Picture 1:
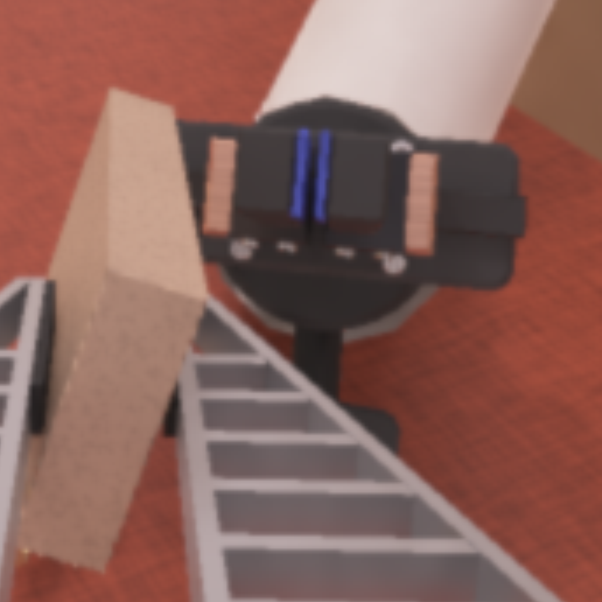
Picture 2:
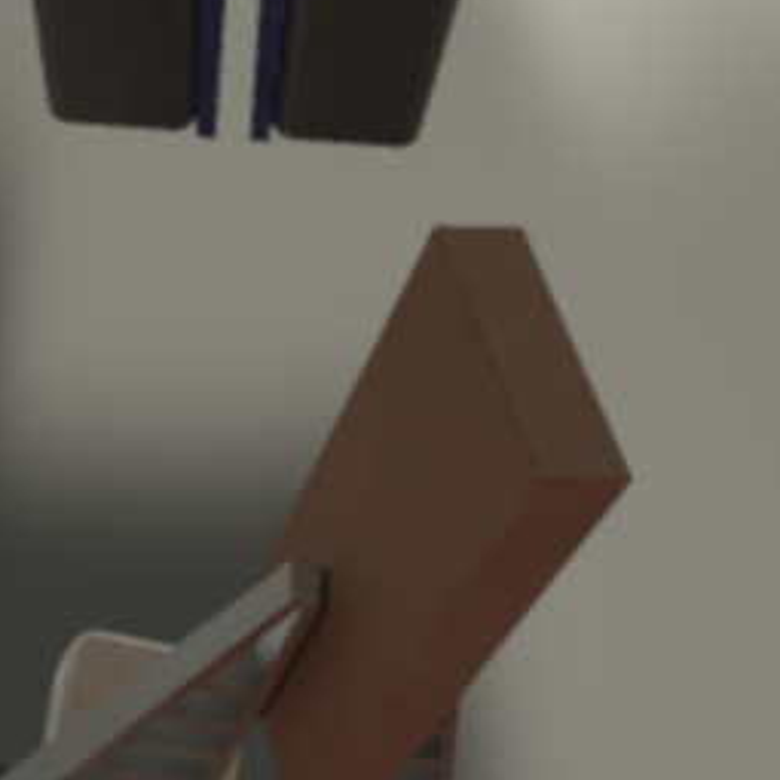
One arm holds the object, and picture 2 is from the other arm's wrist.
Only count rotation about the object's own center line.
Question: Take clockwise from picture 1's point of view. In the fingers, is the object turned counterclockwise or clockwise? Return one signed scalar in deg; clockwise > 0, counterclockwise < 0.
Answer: 17
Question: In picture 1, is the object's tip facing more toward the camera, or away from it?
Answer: Away
